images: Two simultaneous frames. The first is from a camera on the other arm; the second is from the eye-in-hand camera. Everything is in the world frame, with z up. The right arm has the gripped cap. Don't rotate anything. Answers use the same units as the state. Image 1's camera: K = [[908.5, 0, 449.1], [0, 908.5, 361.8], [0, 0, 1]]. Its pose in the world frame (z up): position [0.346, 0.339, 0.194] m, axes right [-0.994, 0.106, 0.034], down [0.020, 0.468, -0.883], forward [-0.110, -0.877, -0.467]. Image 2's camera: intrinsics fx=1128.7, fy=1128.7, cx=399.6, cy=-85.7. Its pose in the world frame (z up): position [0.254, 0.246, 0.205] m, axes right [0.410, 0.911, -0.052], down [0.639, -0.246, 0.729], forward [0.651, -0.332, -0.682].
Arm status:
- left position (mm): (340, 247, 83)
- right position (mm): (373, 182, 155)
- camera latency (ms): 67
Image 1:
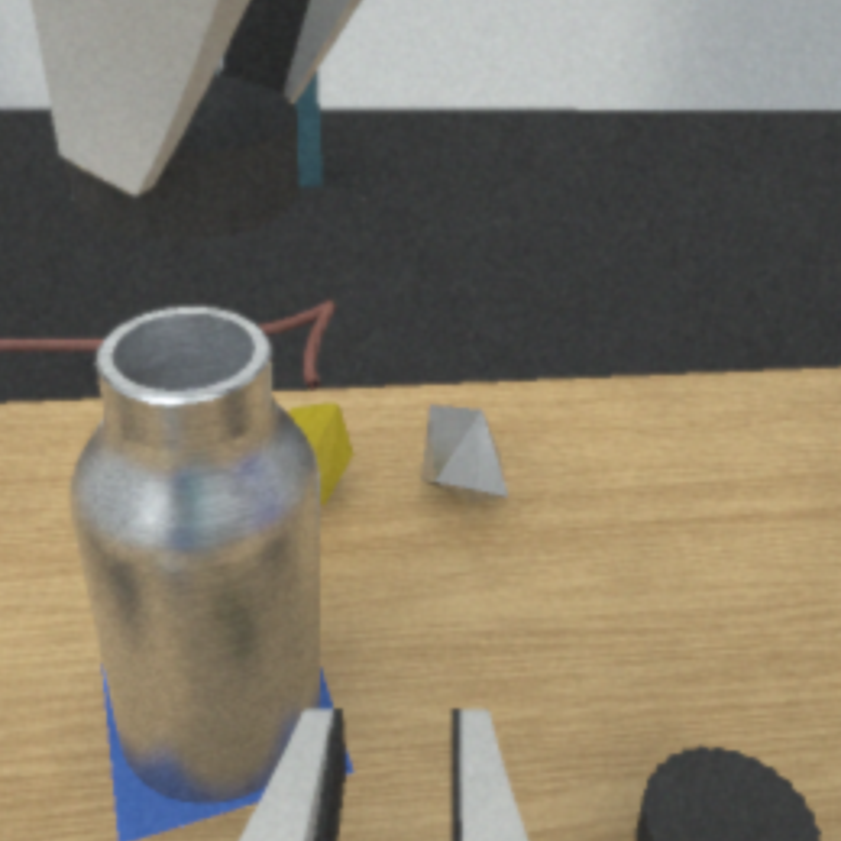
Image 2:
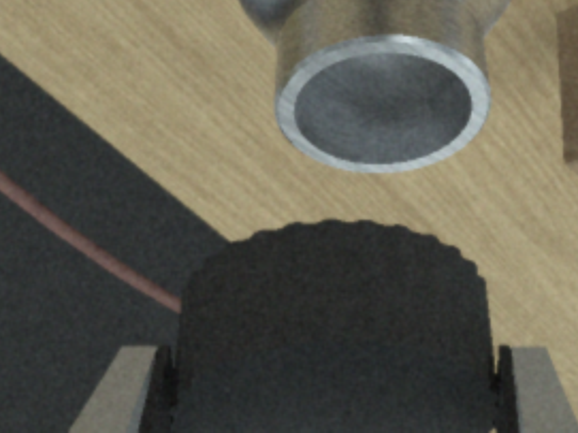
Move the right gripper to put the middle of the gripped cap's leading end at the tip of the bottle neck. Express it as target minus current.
(3, 3, -30)
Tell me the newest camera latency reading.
67 ms
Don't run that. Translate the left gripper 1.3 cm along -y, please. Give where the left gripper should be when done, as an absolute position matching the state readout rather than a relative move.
(340, 234, 83)
